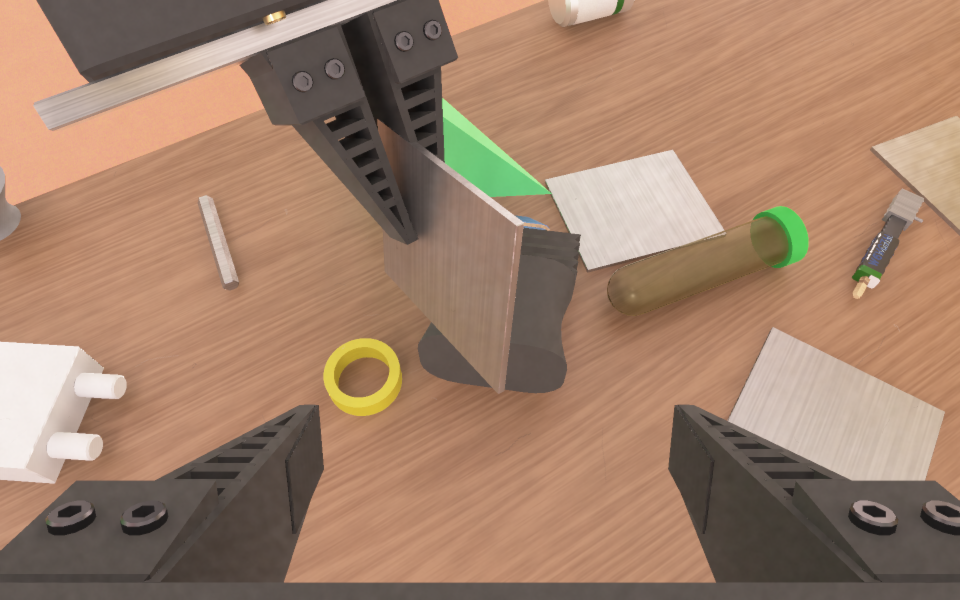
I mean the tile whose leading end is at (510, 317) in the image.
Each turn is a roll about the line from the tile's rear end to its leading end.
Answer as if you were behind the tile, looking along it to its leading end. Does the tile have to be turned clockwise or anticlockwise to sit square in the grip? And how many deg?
13 deg clockwise
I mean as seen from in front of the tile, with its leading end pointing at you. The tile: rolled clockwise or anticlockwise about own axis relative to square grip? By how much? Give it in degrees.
13 deg clockwise
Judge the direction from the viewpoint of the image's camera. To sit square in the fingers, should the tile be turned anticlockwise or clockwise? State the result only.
Anticlockwise
